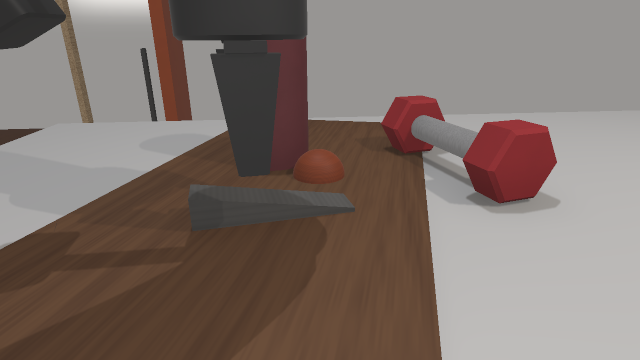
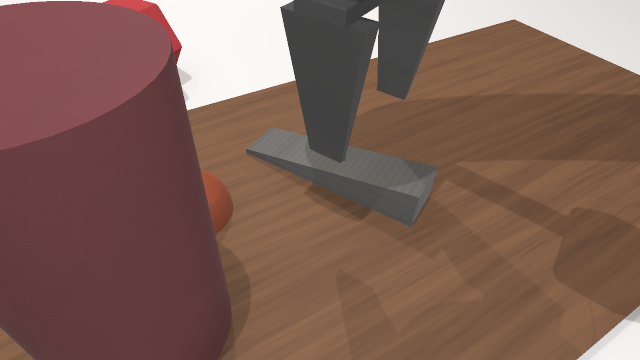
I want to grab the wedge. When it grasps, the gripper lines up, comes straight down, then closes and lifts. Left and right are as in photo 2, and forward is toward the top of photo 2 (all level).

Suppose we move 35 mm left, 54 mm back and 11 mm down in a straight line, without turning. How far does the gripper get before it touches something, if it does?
About 50 mm
